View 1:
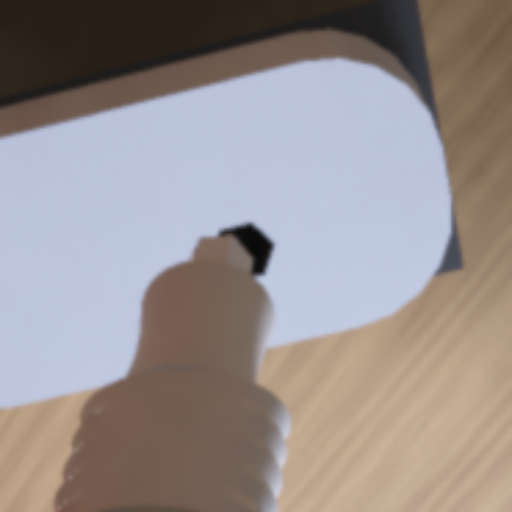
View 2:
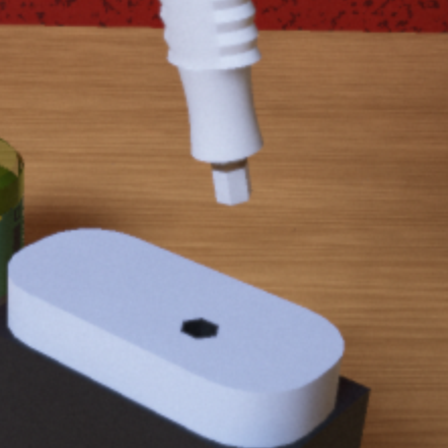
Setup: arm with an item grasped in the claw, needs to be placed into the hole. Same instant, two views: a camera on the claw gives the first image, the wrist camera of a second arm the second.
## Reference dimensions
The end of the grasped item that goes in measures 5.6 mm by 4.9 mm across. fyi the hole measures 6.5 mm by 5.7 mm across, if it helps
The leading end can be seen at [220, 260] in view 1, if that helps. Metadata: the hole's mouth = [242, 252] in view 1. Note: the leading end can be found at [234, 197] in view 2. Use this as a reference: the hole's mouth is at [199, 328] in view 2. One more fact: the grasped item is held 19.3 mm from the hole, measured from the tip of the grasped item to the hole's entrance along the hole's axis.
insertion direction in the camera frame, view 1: [0.01, -0.49, 0.87]
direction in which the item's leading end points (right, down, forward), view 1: [0.16, -0.63, 0.76]
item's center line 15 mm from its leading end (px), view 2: [220, 104]
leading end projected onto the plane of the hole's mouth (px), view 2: [223, 307]
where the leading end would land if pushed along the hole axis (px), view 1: [213, 180]
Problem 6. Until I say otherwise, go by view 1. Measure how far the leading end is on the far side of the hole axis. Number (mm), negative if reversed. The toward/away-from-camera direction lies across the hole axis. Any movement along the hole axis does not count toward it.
-7.7
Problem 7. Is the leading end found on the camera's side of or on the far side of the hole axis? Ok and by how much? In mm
camera's side, 7.7 mm
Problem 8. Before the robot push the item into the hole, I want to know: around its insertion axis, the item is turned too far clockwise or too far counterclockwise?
Too far clockwise
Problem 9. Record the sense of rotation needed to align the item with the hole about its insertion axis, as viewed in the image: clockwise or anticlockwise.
anticlockwise
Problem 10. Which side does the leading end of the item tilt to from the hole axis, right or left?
right
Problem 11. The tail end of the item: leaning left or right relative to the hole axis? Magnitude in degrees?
left, 9.8 degrees
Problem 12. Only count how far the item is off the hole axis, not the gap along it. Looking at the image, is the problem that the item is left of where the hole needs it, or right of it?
It's left of it.
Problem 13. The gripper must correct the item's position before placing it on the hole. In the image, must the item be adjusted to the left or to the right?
To the right
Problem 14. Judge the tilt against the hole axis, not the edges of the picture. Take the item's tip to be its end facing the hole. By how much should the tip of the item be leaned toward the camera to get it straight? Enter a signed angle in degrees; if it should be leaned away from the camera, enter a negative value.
-8.6°
